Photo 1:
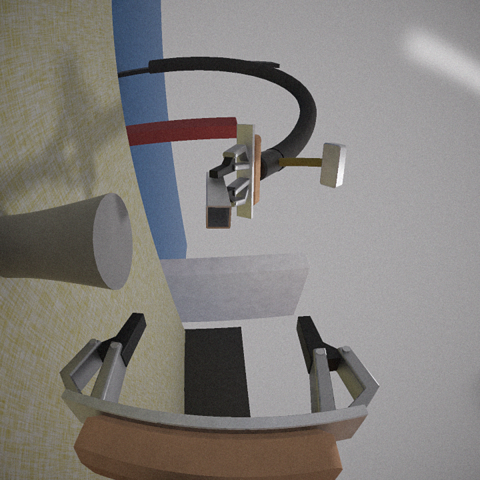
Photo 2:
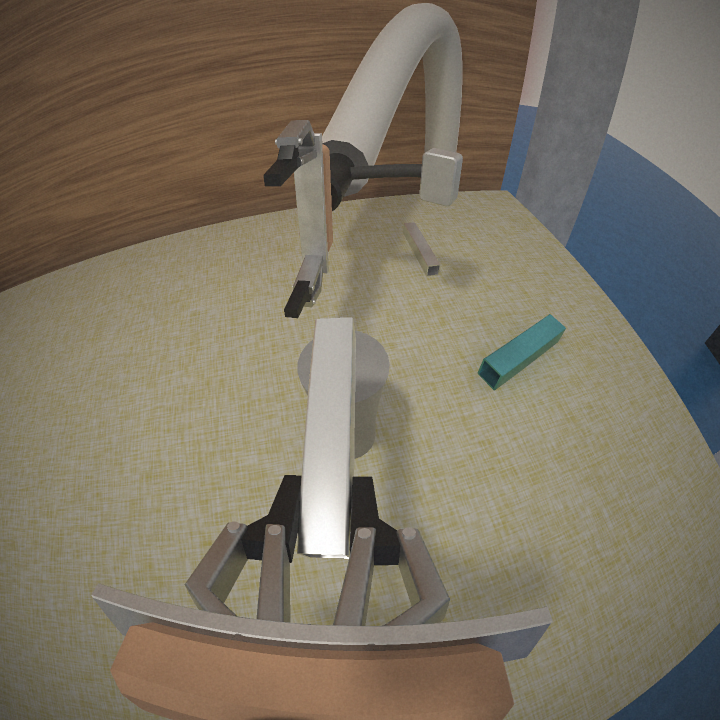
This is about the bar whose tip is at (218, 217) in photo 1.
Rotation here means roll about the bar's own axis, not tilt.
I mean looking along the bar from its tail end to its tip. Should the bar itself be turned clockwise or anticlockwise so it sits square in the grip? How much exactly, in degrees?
Clockwise, 4 deg
